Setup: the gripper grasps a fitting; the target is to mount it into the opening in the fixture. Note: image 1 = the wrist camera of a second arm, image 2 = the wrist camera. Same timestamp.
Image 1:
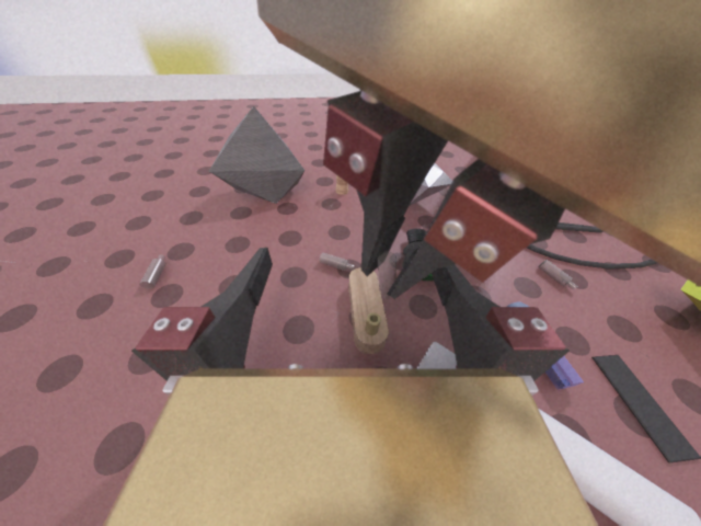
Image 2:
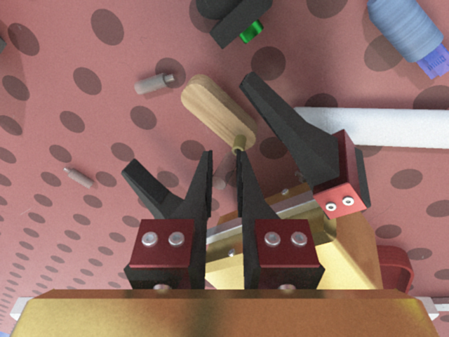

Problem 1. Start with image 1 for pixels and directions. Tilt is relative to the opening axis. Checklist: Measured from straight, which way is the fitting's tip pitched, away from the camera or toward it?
The tip is pitched 4.6° toward the camera.

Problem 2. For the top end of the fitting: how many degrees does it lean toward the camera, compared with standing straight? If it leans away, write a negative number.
-4.6°

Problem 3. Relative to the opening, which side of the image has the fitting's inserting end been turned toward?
Right

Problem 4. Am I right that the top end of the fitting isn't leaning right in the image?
Yes

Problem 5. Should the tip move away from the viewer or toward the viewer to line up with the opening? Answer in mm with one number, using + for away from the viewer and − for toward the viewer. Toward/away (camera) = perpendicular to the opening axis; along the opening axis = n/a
-8
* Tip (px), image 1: (387, 296)
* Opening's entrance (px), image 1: (374, 318)
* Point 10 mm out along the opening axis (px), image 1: (376, 308)
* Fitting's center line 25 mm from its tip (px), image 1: (387, 260)
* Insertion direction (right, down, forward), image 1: [-0.04, 0.66, 0.75]
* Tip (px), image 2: (235, 151)
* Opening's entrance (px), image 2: (237, 151)
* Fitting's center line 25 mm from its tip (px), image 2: (219, 181)
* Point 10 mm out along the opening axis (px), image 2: (235, 162)
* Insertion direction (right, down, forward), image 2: [0.17, -0.66, 0.73]
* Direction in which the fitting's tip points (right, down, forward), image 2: [0.35, -0.63, 0.70]
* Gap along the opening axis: 12 mm
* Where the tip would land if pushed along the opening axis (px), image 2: (238, 139)
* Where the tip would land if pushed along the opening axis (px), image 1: (383, 308)
